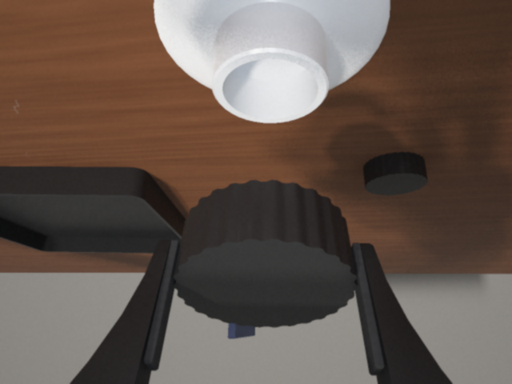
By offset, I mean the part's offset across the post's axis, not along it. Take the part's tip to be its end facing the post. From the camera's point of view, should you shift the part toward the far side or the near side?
The near side
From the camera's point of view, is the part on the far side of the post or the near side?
The far side
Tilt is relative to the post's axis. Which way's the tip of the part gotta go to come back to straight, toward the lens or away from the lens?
Toward
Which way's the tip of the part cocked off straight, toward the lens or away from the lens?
Away
